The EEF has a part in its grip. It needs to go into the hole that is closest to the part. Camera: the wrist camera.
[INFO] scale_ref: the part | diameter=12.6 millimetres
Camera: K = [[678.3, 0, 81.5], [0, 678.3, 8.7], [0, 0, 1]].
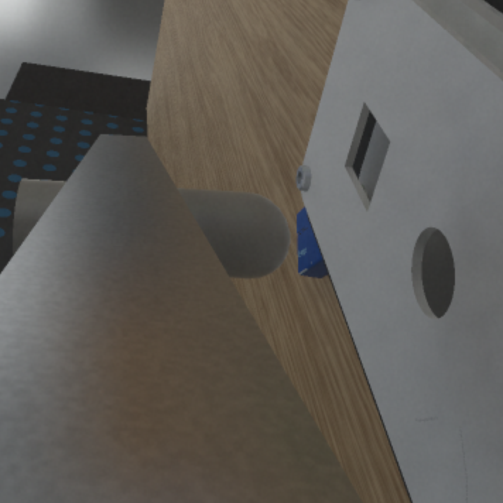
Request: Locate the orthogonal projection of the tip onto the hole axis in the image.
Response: (287, 249)
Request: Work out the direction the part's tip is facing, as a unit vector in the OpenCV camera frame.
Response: [1.00, 0.04, -0.07]
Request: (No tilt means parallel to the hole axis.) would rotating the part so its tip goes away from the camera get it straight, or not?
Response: yes
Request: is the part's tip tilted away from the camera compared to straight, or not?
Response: no
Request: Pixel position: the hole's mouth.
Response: (431, 272)
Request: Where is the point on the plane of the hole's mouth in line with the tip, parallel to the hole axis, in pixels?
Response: (432, 259)
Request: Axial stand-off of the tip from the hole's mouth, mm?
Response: 21.7 mm
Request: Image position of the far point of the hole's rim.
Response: (411, 268)
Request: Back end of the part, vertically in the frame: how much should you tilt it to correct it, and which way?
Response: 5°, up
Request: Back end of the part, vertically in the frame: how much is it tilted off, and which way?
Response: 5°, down
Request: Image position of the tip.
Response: (288, 237)
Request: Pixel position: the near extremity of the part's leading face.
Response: (290, 237)
